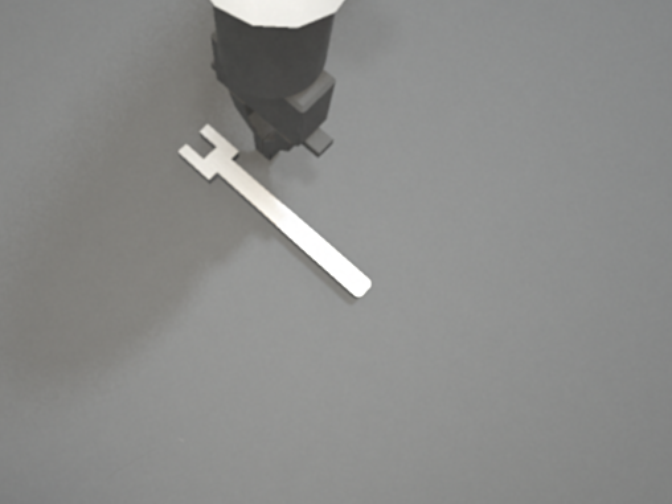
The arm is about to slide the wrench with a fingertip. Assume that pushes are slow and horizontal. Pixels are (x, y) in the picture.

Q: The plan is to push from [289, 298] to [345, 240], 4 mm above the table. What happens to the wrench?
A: It slides, and turns counterclockwise by about 20° (seen from above).
